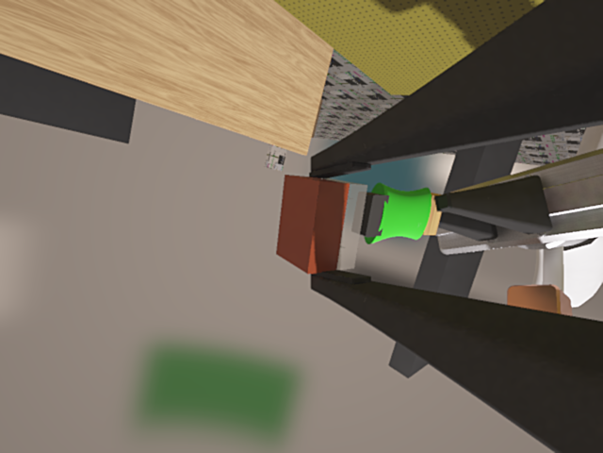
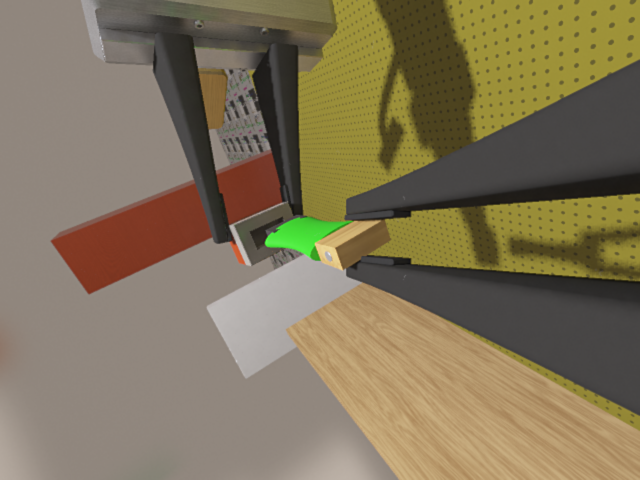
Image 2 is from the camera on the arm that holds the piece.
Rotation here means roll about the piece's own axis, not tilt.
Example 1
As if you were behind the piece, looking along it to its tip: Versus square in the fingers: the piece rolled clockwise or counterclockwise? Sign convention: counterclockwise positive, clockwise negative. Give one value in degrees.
26
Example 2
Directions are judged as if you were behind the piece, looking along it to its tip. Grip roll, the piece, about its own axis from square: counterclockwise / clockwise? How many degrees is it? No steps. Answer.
counterclockwise, 26°
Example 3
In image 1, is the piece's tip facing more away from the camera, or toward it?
toward
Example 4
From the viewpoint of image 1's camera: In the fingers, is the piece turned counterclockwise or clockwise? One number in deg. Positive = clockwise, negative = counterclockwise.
26
